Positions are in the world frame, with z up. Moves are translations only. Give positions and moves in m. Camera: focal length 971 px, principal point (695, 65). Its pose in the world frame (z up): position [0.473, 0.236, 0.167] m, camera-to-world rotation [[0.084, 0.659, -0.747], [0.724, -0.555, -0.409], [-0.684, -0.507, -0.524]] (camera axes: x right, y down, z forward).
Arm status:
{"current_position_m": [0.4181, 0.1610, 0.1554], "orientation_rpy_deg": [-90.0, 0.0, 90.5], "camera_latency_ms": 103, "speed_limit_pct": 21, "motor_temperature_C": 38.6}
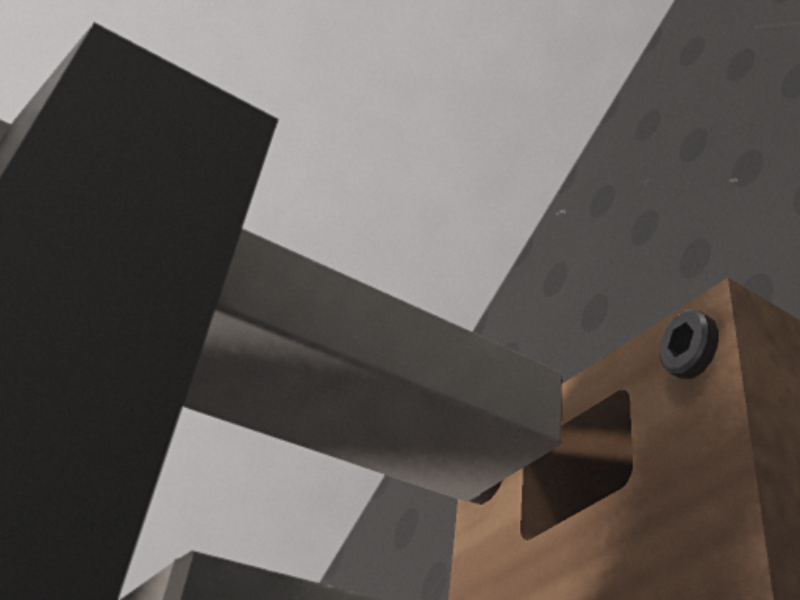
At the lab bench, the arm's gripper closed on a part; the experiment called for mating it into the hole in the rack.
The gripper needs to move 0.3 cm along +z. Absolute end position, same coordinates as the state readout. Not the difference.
[0.4181, 0.1610, 0.1584]

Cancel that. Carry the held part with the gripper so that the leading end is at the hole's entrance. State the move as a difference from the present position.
[0.0004, 0.0001, -0.0076]
